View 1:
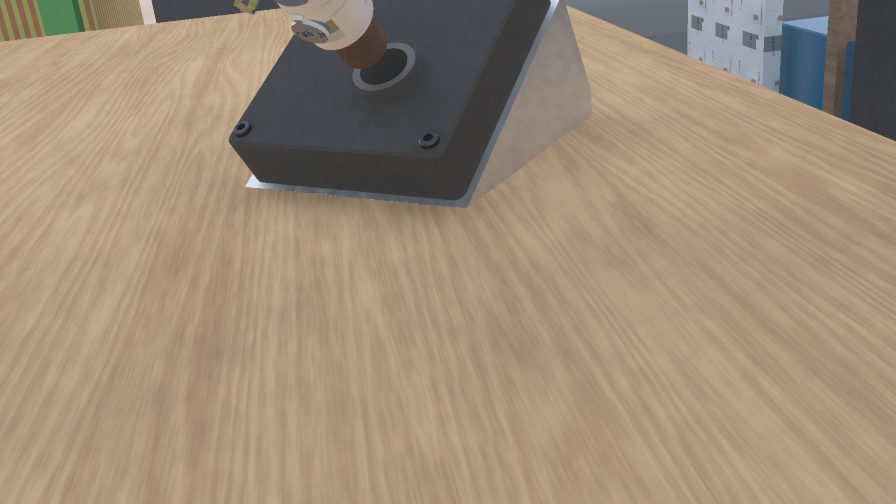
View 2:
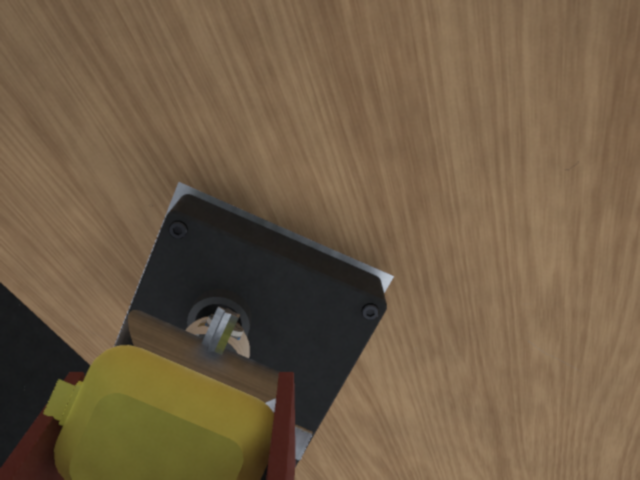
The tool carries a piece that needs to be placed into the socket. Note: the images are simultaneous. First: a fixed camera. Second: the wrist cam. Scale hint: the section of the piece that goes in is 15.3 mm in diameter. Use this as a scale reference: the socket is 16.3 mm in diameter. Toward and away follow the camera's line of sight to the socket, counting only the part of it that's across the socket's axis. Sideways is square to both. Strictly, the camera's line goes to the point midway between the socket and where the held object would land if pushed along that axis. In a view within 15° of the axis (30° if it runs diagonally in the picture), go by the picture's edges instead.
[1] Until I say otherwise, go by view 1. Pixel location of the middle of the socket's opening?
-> [383, 66]

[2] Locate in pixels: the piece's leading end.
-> [365, 48]

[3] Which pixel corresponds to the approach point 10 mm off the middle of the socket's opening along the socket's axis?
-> [371, 42]

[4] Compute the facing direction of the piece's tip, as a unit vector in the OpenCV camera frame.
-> [0.35, 0.31, 0.88]

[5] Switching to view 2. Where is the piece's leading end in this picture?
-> [221, 337]

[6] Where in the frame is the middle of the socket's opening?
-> [218, 324]

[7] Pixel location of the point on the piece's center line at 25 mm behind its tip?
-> [210, 358]

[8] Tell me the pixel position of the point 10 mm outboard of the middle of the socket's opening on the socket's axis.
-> [213, 339]

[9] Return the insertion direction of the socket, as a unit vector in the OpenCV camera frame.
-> [0.00, -0.36, 0.93]

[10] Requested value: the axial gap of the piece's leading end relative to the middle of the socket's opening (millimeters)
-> 8.7

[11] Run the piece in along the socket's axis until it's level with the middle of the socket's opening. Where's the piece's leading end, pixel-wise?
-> [225, 324]

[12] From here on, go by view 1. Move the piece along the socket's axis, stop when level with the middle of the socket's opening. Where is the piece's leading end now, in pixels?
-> [376, 68]

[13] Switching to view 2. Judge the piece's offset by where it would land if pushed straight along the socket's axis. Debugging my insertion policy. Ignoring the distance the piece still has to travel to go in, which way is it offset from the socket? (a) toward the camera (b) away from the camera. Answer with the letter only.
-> a

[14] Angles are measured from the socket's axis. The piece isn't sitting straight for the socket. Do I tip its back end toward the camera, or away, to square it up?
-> Away

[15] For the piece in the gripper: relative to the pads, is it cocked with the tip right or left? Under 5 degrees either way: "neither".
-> neither

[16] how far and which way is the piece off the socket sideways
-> 2.2 mm right

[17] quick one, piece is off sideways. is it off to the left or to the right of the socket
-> to the right
